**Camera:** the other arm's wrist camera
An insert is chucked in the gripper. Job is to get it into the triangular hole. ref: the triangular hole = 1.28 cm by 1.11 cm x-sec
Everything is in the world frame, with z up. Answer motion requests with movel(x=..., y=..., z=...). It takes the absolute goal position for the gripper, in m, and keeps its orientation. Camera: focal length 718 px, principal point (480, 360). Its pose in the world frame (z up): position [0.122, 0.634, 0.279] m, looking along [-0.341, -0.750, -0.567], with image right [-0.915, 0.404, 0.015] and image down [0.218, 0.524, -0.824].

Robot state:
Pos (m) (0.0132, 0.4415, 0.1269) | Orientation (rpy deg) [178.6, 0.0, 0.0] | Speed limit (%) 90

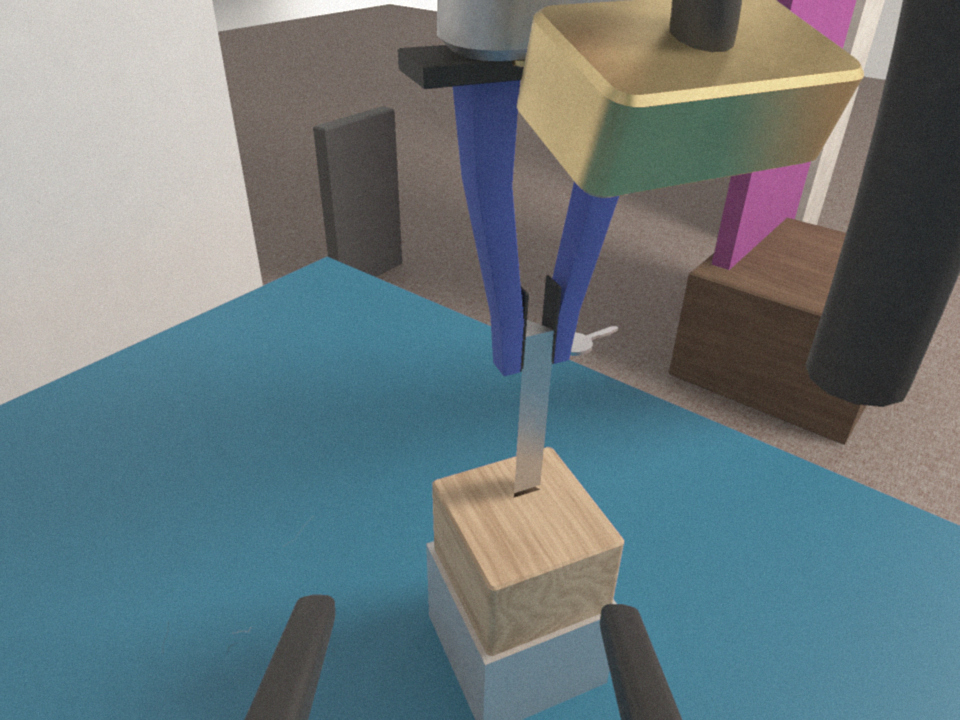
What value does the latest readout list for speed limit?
90%
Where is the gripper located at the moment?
(0.0132, 0.4415, 0.1269)
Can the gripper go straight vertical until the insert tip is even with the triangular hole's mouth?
movel(x=0.0132, y=0.4415, z=0.1244)
